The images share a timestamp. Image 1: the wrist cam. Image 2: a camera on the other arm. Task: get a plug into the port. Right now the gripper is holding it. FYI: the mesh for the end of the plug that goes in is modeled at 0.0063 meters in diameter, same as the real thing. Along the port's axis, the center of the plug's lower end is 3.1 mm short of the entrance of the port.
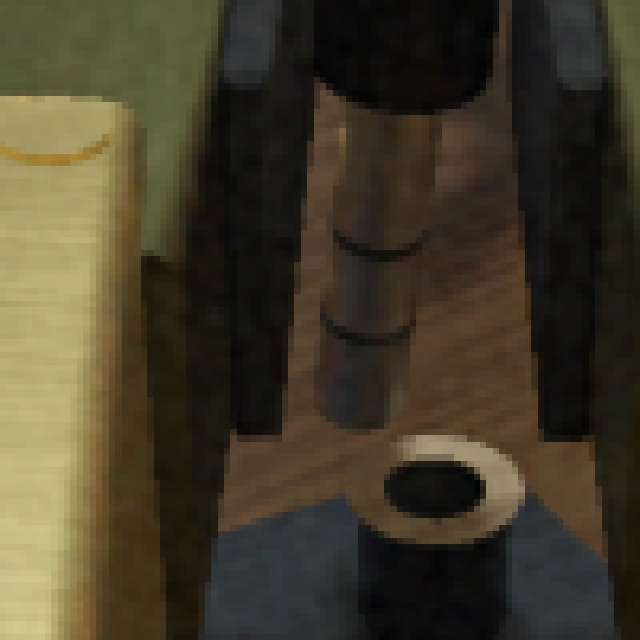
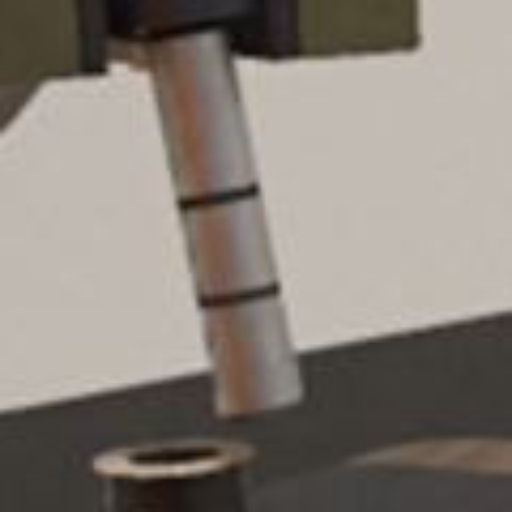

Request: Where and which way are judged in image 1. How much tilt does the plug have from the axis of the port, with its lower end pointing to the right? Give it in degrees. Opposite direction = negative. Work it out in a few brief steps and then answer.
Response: Lower end at (356, 409)
30 mm back along its center line: (399, 62)
If it were straight, that would be at (353, 35)
The difference has a component of 46.8 px to the right
At about 15.99 px/mm, that's 46.8 / 15.99 = 2.9 mm
Its top leans asin(2.9 / 30) = 6° that way, so its lower end points to the left
=> -6

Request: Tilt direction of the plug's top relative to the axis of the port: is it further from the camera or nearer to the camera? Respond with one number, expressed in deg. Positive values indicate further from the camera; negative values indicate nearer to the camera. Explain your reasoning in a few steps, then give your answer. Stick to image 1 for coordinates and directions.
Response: If it were straight, the plug would be seen about 53° from end-on
It's seen about 47° from end-on
Its top leans 53 - 47 = 6° nearer to the camera, so its lower end points further from the camera
=> -6

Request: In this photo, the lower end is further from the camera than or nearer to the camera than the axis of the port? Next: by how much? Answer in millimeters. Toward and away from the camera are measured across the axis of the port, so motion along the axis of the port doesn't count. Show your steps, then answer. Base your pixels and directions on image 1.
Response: Image 1: lower end at (356, 409), port at (435, 488)
Image 2: lower end at (263, 417), port at (174, 457)
Let g be the gap along the axis, d the offset away from image 1's camera, and s the offset to the right in image 1
s ≈ -5.4 mm
In image 1 it looks 5.6 mm out along the axis: 0.77 g + 0.64 d + 0.02 s = 5.6
In image 2 it looks 2.4 mm out along the axis: 0.98 g - 0.19 d - 0.06 s = 2.4
Solving: g = 3.1 mm, d = 5.2 mm
=> further, 5.2 mm
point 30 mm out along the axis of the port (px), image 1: (440, 117)
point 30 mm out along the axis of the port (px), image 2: (144, 64)
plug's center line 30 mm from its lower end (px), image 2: (183, 25)
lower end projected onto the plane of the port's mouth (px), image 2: (266, 457)
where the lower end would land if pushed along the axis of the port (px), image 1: (356, 443)

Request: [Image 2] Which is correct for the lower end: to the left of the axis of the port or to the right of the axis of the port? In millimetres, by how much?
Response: right, 6.8 mm
